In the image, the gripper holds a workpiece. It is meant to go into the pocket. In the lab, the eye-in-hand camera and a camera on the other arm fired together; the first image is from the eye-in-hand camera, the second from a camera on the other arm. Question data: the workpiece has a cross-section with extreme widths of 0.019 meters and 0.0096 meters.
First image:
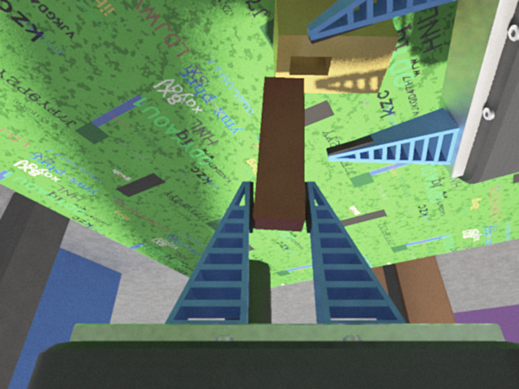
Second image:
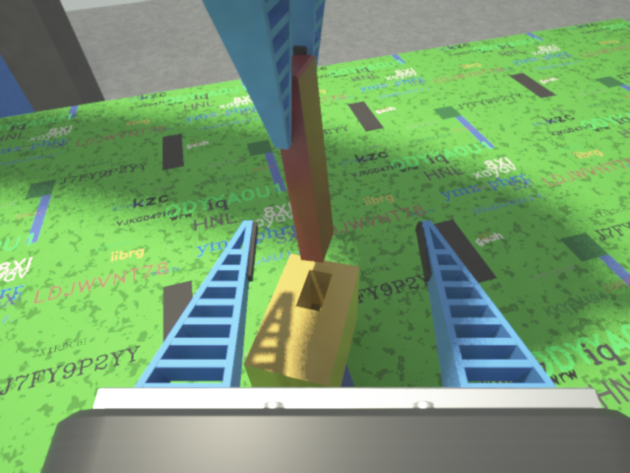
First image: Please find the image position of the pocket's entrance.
(310, 66)

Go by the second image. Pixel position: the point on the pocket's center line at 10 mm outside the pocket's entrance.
(313, 274)

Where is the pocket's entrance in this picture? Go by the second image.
(314, 289)

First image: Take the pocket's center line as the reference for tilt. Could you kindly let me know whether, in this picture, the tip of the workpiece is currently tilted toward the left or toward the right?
The tip is tilted toward the right.

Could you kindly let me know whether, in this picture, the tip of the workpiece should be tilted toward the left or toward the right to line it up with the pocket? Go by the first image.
The tip should be tilted toward the left.

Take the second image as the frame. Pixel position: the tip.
(318, 247)

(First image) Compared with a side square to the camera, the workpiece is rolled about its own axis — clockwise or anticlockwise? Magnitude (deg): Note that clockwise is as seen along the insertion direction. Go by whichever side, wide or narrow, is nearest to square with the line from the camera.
Clockwise, 2°

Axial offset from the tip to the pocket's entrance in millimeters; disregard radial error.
12 mm

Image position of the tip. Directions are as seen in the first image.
(283, 83)

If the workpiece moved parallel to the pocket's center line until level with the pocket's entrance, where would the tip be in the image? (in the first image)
(282, 68)

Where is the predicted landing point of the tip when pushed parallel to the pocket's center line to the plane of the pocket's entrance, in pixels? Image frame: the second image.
(319, 265)

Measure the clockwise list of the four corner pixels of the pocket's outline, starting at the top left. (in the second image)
(309, 269), (332, 273), (320, 311), (295, 306)

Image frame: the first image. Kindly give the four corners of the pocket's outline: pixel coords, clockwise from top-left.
(290, 56), (332, 56), (328, 75), (289, 75)

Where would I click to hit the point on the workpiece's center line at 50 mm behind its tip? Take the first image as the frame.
(280, 169)

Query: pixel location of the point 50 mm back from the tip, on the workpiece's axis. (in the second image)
(302, 141)

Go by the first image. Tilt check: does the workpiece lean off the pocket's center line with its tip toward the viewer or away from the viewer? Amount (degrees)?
Toward, 4°

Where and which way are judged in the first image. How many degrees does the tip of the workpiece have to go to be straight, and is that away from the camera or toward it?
4°, away from the camera

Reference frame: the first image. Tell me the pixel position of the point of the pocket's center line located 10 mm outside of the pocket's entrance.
(311, 78)

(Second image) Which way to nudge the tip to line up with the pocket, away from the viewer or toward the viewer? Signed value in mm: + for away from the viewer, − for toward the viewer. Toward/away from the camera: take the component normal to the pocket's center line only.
-13

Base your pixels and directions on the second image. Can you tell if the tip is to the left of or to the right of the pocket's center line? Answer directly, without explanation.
Right
